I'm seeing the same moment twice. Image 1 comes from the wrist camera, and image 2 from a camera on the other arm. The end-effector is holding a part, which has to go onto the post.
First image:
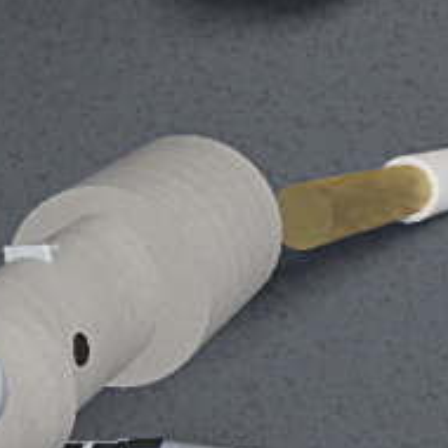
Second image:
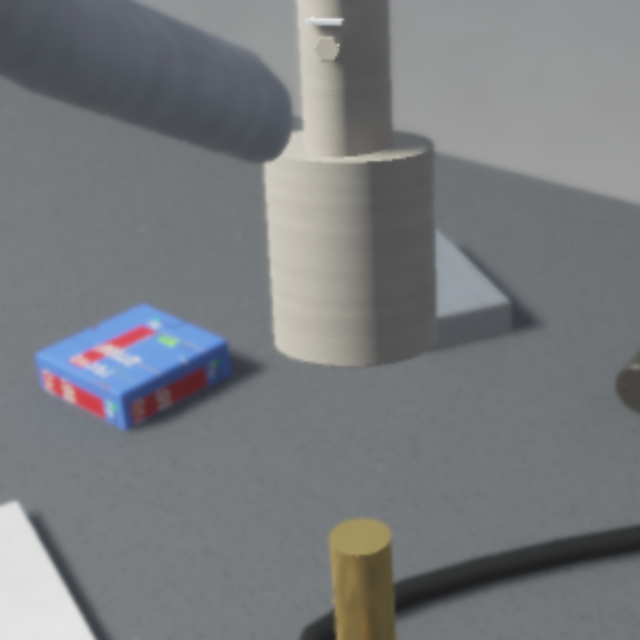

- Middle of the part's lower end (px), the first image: (193, 224)
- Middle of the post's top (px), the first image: (301, 216)
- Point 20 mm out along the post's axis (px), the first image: (239, 232)
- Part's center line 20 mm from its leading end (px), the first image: (115, 283)
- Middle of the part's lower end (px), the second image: (357, 340)
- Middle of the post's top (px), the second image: (360, 536)
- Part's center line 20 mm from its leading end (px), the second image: (350, 159)
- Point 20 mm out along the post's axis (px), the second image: (350, 395)
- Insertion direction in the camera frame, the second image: [-0.02, 0.85, 0.52]
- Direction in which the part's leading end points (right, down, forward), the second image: [-0.02, 0.93, 0.37]
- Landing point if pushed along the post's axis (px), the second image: (369, 545)
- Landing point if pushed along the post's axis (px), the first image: (286, 203)

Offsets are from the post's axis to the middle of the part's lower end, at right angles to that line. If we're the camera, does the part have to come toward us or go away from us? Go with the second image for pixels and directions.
away from us

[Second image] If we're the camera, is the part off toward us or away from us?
toward us

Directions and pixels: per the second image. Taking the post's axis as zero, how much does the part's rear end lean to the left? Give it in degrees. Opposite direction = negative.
-1

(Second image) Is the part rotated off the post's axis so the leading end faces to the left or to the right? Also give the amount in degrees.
1° left

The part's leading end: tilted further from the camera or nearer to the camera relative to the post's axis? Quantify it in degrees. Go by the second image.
10° nearer
